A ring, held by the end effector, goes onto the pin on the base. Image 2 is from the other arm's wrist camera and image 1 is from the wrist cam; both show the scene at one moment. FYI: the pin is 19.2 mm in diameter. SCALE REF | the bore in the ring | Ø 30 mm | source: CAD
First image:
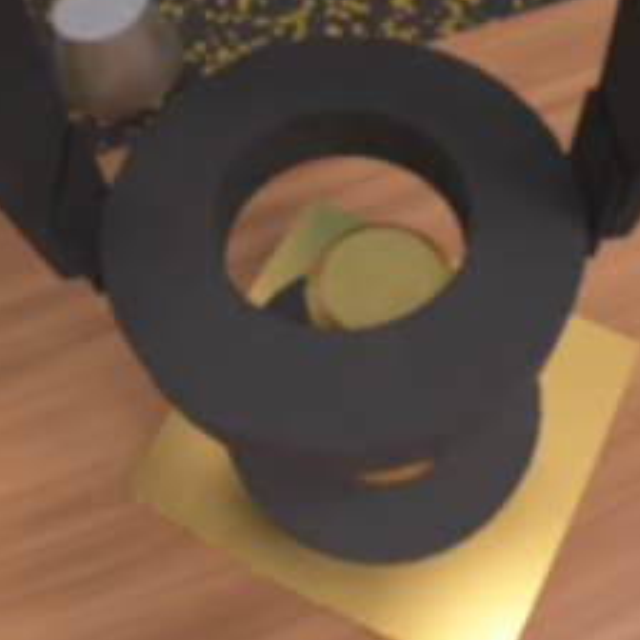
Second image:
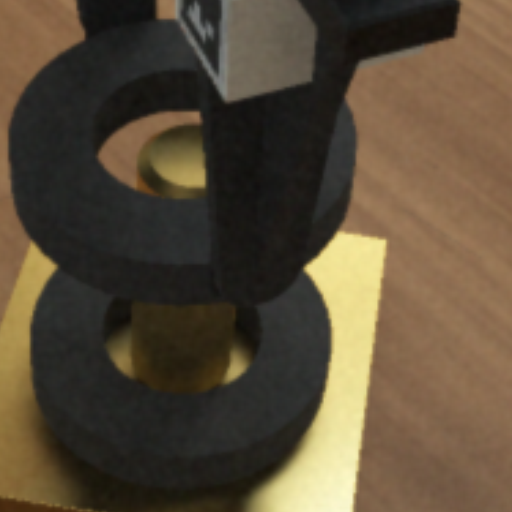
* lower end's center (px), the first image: (344, 253)
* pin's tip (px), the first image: (382, 281)
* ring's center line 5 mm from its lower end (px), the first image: (342, 232)
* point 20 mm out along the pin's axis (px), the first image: (383, 193)
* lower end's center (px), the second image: (183, 173)
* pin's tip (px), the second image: (193, 154)
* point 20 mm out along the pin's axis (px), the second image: (199, 67)
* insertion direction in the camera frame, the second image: [-0.08, 0.79, 0.61]
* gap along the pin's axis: 1.0 mm
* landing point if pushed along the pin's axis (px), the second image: (182, 177)
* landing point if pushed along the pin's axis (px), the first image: (344, 257)
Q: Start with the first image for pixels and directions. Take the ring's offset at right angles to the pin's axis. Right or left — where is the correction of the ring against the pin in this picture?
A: Right
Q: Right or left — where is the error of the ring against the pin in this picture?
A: Left
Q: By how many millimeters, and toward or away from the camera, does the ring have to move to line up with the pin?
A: 3.5 mm toward the camera.
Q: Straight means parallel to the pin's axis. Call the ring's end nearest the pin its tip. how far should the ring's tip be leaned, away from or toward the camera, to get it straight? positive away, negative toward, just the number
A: +2°
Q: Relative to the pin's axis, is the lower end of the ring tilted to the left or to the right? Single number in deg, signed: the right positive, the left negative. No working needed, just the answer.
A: 0
